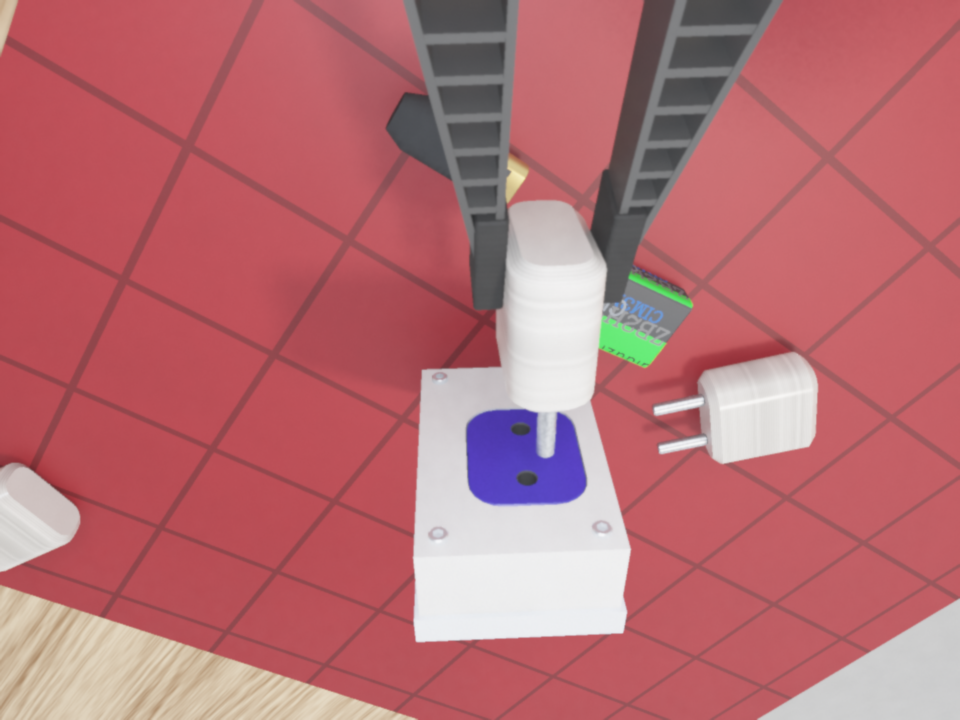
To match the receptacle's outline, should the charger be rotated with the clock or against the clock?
with
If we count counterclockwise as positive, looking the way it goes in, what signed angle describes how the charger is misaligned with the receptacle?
2.3°
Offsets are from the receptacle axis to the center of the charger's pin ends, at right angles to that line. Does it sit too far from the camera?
No.
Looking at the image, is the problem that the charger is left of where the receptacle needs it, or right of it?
It's right of it.
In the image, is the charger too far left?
No
